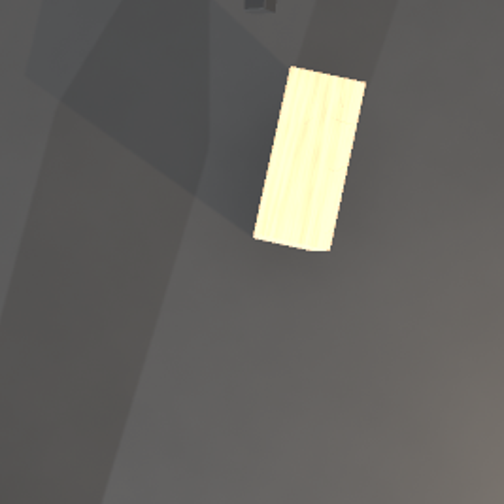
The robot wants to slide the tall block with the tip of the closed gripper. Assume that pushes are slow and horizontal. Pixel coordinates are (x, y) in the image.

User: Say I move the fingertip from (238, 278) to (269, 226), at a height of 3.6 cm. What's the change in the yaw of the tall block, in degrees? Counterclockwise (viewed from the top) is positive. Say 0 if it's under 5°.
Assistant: 0
